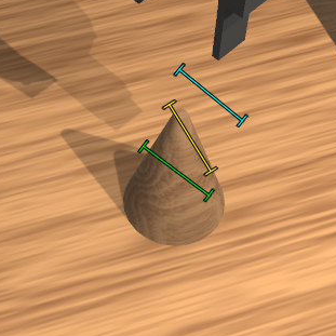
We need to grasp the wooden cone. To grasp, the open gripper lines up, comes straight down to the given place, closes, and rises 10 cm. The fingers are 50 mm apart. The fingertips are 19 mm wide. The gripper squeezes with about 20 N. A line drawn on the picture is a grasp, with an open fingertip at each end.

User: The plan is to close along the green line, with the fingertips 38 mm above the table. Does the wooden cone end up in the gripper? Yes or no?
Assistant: Yes
